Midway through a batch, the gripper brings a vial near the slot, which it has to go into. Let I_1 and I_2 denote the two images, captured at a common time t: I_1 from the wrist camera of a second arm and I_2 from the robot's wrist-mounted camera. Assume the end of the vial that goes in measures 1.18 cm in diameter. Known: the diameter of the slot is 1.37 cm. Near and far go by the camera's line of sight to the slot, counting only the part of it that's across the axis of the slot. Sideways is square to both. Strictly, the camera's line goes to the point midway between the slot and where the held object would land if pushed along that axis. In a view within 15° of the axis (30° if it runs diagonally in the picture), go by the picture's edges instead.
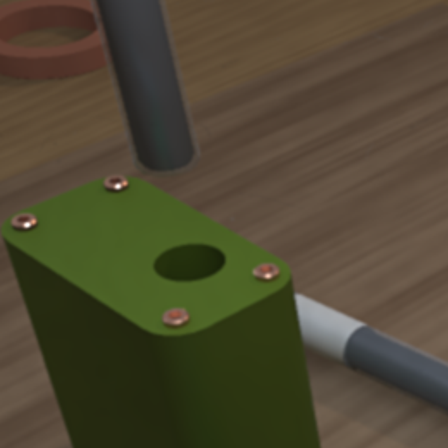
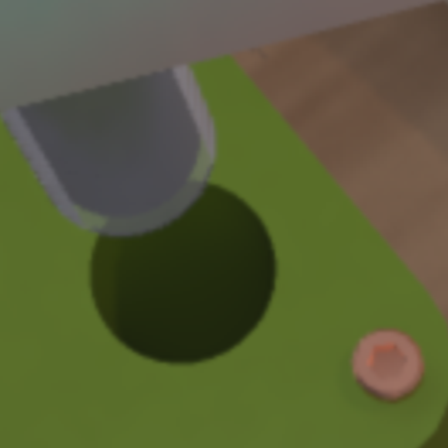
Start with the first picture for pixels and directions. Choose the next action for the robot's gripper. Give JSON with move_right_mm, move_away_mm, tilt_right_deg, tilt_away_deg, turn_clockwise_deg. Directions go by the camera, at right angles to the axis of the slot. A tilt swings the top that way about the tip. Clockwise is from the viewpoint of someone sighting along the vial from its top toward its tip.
{"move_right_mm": -0.2, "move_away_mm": -0.2, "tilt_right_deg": 1, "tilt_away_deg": -2, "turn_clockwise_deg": 0}
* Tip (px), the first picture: [168, 163]
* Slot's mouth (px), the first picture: [189, 262]
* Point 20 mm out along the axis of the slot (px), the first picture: [169, 172]
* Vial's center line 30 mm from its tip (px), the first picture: [129, 7]
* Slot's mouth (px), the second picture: [181, 270]
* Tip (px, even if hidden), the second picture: [128, 153]
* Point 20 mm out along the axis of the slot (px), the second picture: [131, 167]
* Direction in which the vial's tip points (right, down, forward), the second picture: [0.28, 0.55, 0.79]
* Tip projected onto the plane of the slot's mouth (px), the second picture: [184, 267]
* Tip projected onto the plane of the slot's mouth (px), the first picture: [190, 261]
